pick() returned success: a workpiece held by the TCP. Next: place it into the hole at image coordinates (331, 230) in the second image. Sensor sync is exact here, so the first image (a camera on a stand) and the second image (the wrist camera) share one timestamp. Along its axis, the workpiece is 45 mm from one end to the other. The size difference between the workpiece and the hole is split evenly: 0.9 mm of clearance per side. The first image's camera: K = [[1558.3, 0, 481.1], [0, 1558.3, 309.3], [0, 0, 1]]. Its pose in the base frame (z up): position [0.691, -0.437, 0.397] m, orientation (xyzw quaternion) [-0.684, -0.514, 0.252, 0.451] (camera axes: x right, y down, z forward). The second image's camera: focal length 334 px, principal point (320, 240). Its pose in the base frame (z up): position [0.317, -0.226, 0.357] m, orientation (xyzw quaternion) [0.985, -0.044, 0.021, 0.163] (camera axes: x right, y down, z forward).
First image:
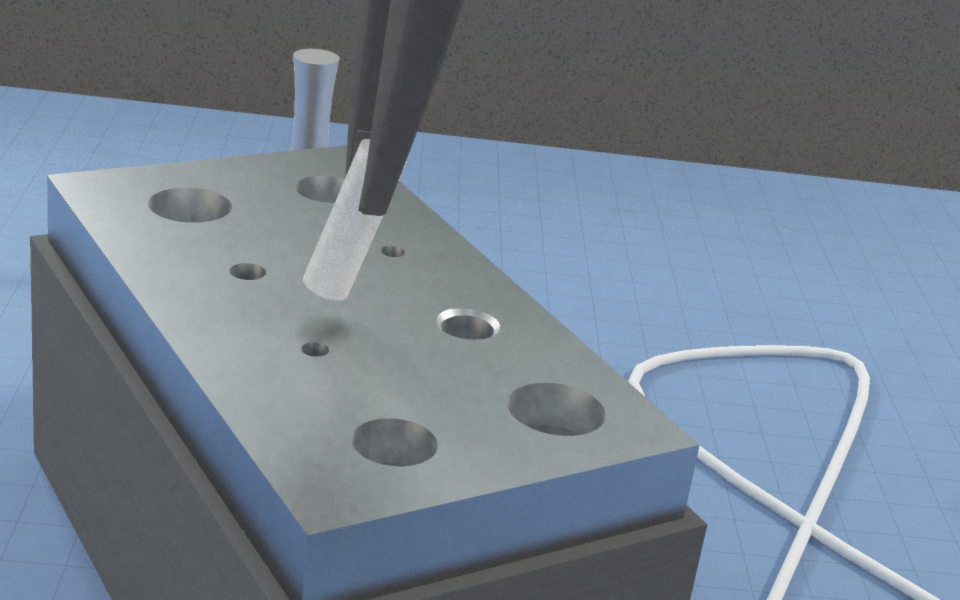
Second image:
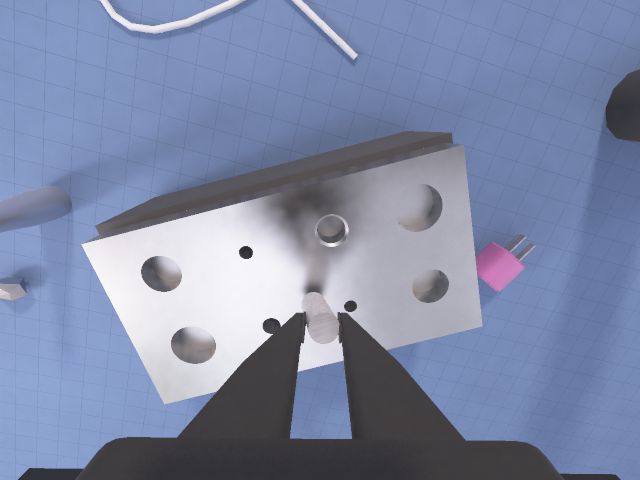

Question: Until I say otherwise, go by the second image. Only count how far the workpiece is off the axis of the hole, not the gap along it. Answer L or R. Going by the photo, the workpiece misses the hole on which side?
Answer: L
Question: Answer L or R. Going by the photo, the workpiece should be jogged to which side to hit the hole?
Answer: R
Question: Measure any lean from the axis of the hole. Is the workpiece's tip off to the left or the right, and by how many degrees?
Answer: The left, 6°
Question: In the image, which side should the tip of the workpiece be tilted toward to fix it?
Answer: Right
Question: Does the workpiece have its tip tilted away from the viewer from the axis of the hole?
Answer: yes
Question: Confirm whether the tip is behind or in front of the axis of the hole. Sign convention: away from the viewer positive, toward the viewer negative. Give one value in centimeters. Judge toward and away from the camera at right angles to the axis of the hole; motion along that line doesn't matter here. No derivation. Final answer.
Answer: 3.8
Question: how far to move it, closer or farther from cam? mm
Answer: closer, 38 mm
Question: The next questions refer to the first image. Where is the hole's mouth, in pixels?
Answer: (468, 323)
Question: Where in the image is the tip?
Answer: (325, 286)
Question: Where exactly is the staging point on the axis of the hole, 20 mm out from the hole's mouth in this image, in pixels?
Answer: (476, 261)
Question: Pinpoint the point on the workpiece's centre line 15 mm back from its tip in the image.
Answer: (344, 242)
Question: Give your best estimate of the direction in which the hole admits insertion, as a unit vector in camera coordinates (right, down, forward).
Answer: [-0.12, 0.88, 0.47]
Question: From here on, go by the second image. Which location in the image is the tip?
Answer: (313, 304)
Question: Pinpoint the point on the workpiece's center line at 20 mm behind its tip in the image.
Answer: (317, 313)
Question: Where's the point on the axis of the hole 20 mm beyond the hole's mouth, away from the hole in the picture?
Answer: (335, 242)
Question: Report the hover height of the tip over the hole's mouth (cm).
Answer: 0.8
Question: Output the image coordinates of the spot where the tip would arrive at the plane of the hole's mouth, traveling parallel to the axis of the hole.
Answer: (313, 297)
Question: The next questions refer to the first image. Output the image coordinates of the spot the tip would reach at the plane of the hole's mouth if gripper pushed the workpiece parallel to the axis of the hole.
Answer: (323, 310)
